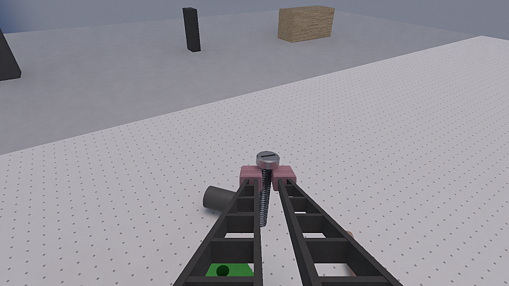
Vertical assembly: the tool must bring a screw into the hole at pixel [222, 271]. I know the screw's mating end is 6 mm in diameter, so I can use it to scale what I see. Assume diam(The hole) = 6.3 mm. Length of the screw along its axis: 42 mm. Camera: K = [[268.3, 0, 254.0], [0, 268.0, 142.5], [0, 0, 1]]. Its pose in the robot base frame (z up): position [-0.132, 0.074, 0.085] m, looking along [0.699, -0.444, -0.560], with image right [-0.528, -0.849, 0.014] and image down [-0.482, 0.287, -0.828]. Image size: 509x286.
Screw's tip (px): (261, 224)
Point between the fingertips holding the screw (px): (266, 172)
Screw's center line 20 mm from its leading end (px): (264, 193)
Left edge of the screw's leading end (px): (255, 223)
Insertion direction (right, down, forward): [-0.01, 0.83, 0.56]
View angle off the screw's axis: 49 degrees
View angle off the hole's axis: 31 degrees
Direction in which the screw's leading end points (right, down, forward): [-0.07, 0.91, 0.42]
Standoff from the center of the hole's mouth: 4 mm
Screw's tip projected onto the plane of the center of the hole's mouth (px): (260, 229)
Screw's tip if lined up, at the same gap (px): (222, 265)
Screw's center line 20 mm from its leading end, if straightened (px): (262, 198)
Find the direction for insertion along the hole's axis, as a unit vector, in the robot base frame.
[0.00, 0.00, -1.00]
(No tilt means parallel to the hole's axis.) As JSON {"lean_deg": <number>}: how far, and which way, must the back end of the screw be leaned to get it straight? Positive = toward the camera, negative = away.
{"lean_deg": 9}
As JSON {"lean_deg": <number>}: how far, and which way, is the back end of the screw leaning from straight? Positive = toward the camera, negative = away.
{"lean_deg": -9}
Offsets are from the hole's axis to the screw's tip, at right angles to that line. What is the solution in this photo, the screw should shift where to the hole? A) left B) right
A
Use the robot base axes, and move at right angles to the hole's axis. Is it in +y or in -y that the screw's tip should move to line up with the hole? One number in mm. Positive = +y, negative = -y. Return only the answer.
29
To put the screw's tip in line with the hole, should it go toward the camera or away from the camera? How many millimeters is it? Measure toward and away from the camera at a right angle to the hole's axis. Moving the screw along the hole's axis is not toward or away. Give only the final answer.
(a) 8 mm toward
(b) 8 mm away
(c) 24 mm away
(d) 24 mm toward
d
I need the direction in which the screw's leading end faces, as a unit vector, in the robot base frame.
[-0.11, 0.13, -0.99]
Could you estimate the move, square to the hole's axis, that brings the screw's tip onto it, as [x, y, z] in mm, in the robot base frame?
[-10.9, 29.0, 0.0]
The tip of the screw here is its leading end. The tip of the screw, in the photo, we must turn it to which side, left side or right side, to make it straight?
right
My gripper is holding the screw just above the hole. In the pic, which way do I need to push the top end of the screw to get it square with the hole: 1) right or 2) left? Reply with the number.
2
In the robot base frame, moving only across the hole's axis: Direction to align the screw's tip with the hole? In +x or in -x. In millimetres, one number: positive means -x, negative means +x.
11
